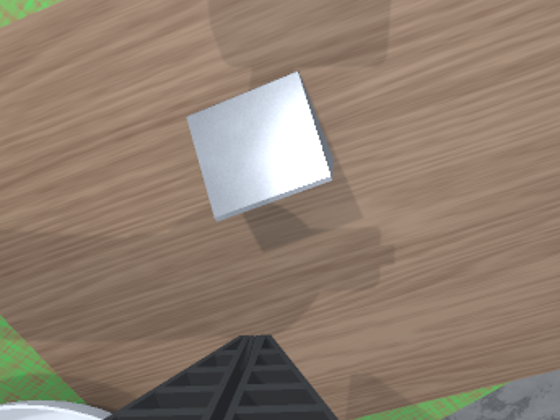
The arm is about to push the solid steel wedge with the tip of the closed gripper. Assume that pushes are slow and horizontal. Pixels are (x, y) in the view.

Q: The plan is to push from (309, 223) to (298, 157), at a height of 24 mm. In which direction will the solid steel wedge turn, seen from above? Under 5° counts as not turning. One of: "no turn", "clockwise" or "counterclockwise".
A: counterclockwise

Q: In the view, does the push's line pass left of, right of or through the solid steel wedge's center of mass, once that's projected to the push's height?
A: Right of it

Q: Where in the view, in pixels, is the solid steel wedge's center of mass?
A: (265, 155)
